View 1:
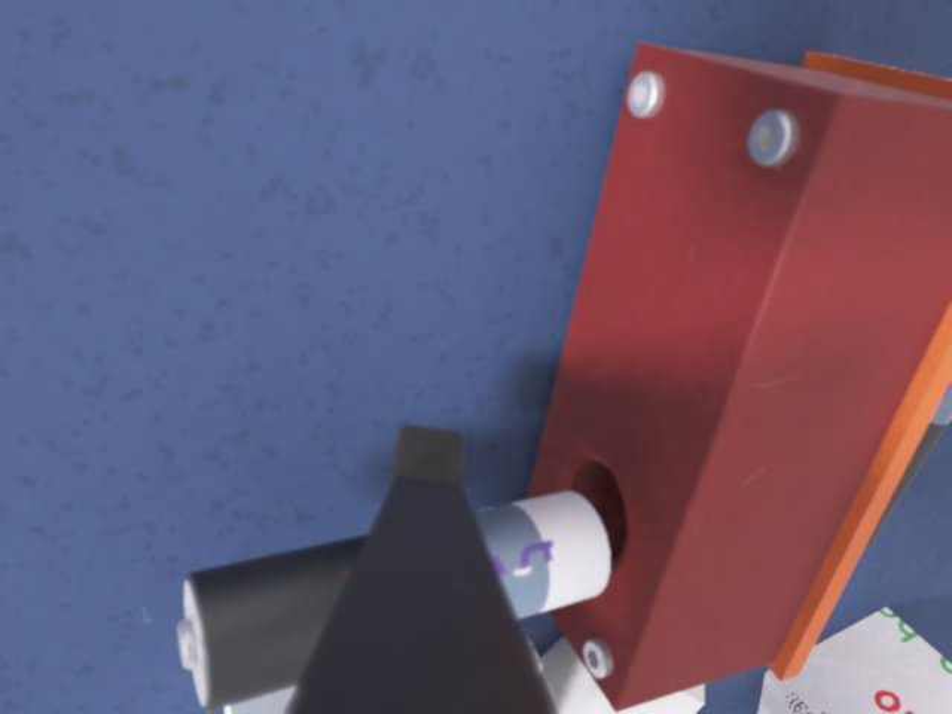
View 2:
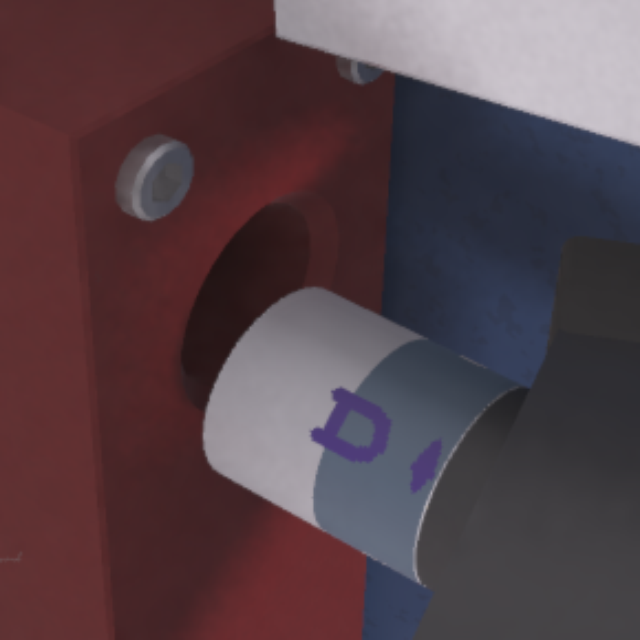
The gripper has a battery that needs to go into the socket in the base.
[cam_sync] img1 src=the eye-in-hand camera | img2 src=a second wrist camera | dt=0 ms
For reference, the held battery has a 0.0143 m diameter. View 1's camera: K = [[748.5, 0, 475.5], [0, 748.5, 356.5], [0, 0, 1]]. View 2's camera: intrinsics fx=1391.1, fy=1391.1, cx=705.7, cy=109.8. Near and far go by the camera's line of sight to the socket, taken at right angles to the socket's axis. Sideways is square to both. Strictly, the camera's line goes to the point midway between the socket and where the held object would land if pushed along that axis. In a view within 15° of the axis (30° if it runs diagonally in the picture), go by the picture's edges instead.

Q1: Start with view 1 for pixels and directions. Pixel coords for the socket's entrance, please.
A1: (589, 511)

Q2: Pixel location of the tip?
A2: (579, 542)

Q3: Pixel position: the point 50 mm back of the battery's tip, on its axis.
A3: (194, 642)

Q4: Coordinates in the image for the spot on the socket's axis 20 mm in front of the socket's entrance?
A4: (466, 533)

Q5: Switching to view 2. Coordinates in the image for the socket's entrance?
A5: (265, 302)

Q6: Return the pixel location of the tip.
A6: (273, 378)

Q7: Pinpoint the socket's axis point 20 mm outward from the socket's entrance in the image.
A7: (492, 405)

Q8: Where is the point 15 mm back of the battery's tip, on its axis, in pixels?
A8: (447, 469)

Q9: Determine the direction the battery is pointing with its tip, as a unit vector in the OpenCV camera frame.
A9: [-0.88, -0.34, 0.32]

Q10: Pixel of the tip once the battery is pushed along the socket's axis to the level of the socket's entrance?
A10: (210, 349)

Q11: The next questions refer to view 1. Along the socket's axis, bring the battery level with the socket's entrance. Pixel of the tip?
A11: (612, 536)

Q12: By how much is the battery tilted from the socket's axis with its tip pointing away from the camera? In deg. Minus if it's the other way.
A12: 2

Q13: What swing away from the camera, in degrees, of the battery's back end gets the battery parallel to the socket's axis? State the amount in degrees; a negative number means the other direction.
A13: 2

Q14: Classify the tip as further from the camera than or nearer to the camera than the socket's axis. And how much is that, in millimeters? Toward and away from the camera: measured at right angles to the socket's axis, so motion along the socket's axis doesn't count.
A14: Nearer, 4.5 mm

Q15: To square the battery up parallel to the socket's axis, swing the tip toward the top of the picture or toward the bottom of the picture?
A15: Down

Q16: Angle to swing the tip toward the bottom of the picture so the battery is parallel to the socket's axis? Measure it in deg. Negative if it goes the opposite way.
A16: 3

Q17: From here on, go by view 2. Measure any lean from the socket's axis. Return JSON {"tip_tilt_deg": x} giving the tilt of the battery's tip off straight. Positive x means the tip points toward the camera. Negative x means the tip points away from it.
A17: {"tip_tilt_deg": -2}

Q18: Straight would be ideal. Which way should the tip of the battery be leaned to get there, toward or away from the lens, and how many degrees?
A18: Toward the lens, 2°
